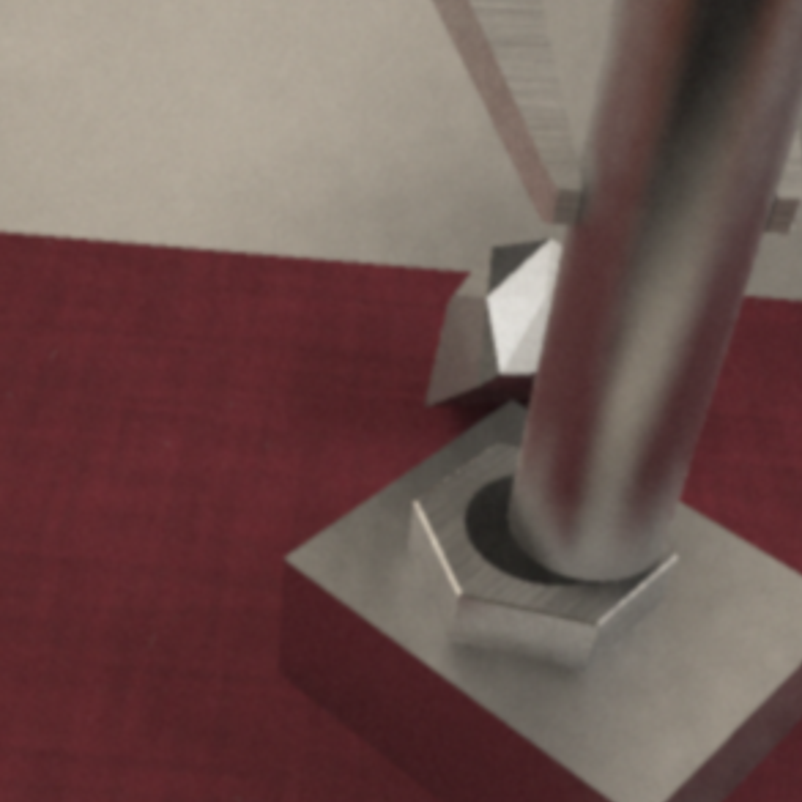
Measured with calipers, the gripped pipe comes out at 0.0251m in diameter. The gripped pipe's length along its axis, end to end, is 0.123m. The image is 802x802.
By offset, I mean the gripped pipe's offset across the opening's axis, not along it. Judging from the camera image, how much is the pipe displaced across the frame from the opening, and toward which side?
6 mm toward the right
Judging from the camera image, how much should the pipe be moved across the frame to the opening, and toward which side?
6 mm toward the left
